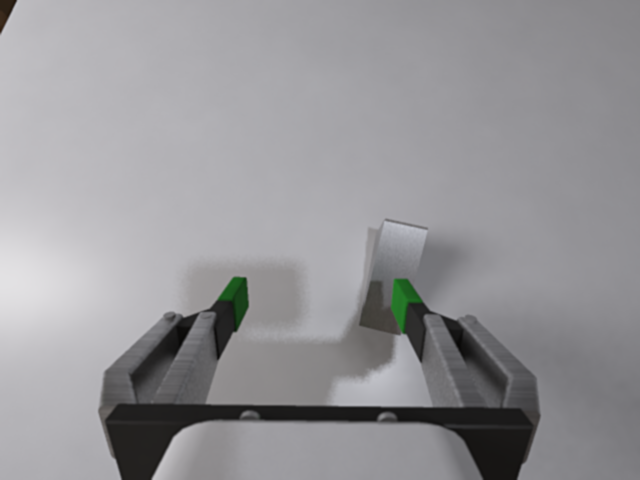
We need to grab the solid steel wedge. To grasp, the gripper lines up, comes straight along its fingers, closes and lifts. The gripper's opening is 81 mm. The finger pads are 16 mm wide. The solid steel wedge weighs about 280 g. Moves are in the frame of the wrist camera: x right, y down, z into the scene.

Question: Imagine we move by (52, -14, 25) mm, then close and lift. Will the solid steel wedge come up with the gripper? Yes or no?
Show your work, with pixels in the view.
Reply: Open fingertips: (337, 264) and (461, 265)
Their height above the table: 27 mm
Way in: clear.
Between the pads: nothing. They close 3 mm short of it.
Answer: No
